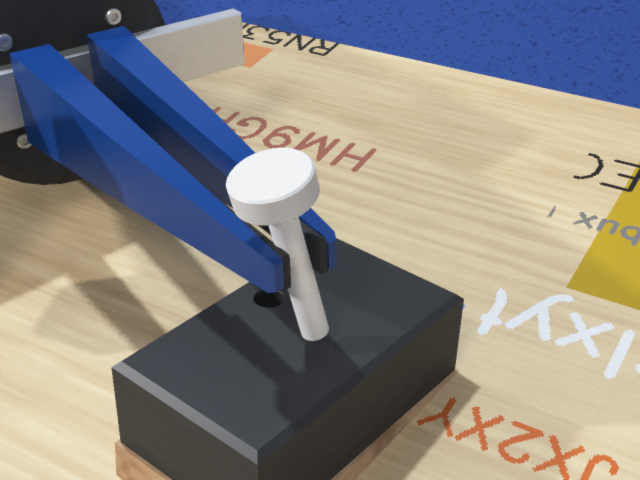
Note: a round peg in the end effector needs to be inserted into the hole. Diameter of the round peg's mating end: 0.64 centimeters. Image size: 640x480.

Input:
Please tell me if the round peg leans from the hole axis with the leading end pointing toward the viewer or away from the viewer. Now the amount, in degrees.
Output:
away, 7 degrees
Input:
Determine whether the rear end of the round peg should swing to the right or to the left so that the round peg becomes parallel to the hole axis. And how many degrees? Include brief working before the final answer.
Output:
Leading end at [315, 330]
30 mm back along its center line: [286, 230]
If it were straight, that would be at [317, 218]
The difference has a component of 31.7 px to the left
At about 4.76 px/mm, that's 31.7 / 4.76 = 6.7 mm
Its rear end leans asin(6.7 / 30) = 13° that way, so its leading end points to the right
So: right, 13 degrees
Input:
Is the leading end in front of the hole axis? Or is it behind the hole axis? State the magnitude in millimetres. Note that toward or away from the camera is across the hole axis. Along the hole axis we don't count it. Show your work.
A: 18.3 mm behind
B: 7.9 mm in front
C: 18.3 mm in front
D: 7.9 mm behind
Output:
Leading end at [315, 330], hole at [268, 298]
Gap along the axis ≈ 4.3 mm
Pushed straight in, it lands at [314, 345]
Its miss has a component of 46.9 px toward the viewer
Scale that way ≈ 2.56 px/mm
Offset = 46.9 / 2.56 = 18.3 mm
So: C
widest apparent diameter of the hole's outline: 30 px
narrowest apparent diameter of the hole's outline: 18 px
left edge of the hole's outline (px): [253, 298]
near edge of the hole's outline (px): [268, 307]
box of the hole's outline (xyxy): [253, 289, 284, 307]
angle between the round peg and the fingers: 90 degrees
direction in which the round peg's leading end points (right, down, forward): [0.20, 0.75, 0.63]
